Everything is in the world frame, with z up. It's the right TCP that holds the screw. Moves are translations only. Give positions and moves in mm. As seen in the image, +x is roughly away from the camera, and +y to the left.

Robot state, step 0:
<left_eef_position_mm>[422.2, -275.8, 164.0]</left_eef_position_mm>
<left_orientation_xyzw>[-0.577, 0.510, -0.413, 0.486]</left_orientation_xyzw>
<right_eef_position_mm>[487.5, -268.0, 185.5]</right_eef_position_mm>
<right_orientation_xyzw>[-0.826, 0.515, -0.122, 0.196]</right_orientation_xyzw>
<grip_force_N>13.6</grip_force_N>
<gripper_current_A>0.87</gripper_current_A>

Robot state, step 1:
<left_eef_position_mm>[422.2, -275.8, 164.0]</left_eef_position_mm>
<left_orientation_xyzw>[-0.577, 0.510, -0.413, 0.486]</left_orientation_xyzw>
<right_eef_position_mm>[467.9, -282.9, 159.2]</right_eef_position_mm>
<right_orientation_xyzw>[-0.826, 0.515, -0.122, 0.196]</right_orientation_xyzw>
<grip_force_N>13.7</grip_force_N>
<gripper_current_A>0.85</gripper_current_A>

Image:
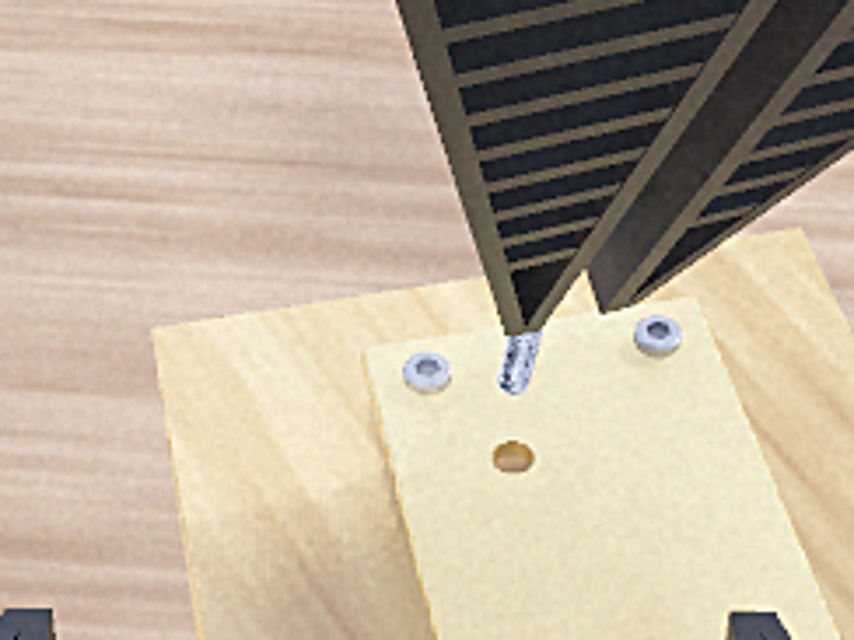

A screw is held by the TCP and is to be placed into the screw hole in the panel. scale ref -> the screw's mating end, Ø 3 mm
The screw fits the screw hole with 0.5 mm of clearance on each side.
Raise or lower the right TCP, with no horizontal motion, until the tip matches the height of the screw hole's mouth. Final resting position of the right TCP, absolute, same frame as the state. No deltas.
[467.9, -282.9, 149.0]
